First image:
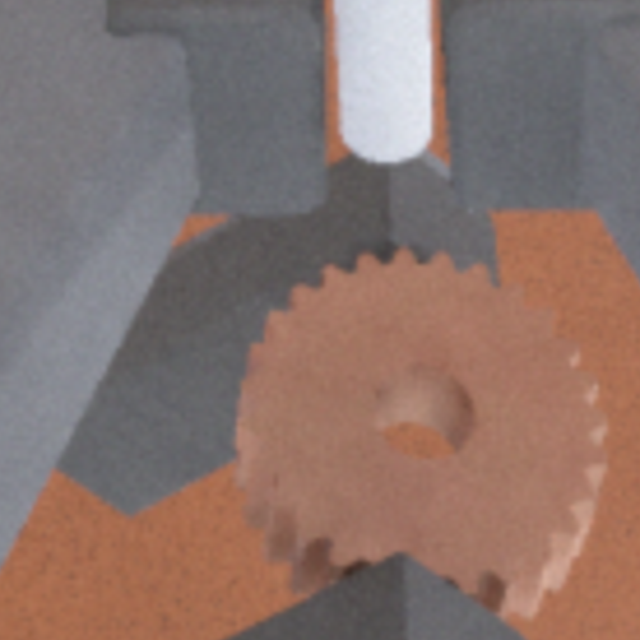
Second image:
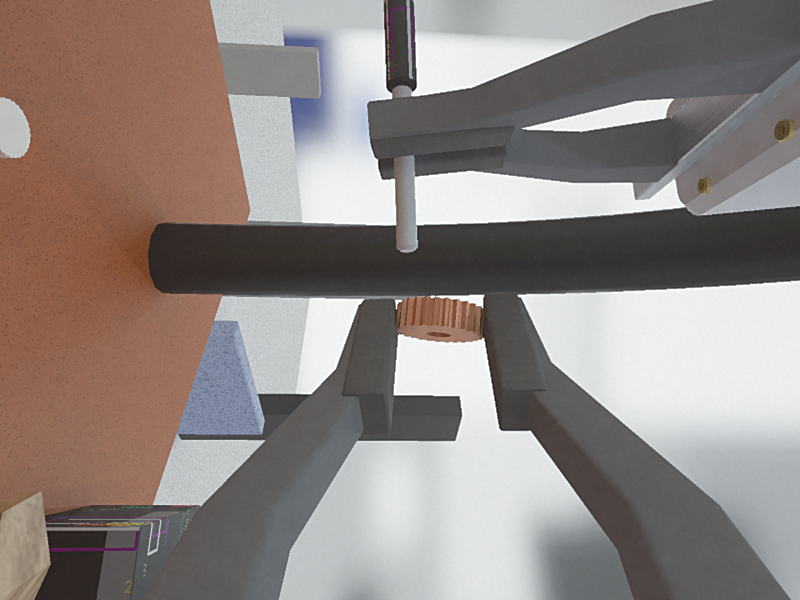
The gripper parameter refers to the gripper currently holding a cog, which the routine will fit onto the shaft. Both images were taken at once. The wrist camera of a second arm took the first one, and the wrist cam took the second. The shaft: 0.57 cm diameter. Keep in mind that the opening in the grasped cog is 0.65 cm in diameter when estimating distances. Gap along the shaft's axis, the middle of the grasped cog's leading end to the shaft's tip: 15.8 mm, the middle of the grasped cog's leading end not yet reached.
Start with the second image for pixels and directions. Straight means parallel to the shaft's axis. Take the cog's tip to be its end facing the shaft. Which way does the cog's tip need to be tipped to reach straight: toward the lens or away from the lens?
Toward the lens, by 7°.

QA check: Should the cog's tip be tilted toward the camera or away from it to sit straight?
The tip should be tilted 7° toward the camera.
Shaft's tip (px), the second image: (407, 250)
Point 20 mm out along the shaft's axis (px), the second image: (409, 324)
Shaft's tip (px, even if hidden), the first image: (386, 138)

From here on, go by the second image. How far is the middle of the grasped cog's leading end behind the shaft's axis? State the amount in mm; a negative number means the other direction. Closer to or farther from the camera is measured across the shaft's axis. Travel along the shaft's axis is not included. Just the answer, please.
1.5

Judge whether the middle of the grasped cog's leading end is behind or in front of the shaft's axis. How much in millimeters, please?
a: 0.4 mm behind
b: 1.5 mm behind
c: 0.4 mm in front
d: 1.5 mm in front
b
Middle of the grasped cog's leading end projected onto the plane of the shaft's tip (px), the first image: (419, 245)
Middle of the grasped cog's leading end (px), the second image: (440, 308)
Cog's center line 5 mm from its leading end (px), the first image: (415, 451)
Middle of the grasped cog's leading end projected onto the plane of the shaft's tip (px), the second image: (438, 250)
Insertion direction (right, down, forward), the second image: [-0.03, -0.99, 0.14]
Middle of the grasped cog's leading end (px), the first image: (424, 411)
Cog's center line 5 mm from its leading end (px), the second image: (439, 326)
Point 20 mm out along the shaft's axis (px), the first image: (394, 343)

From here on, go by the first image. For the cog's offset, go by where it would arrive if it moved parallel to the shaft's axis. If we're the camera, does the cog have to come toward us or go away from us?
away from us

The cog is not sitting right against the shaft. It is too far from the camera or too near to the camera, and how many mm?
Too near to the camera, by 8.4 mm.
